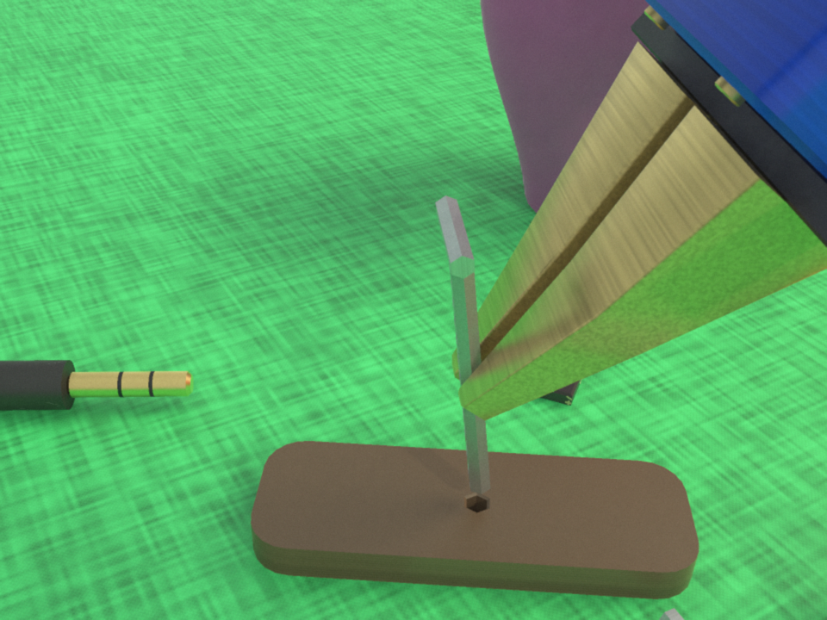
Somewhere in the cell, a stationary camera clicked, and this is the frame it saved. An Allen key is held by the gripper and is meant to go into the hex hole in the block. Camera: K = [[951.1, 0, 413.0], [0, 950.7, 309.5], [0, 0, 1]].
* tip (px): (479, 486)
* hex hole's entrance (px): (476, 502)
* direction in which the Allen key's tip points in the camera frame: [0.10, 0.81, 0.57]
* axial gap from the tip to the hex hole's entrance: 4 mm
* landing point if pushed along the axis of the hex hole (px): (478, 500)
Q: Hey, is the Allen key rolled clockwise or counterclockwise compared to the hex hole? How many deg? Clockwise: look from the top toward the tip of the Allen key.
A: counterclockwise, 9 degrees
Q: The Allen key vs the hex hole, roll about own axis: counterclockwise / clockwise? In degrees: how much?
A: counterclockwise, 9 degrees
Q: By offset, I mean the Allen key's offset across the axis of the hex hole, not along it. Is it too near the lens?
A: No
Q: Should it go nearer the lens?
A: Yes
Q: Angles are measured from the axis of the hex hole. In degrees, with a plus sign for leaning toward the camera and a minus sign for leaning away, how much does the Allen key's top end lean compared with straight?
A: +2°
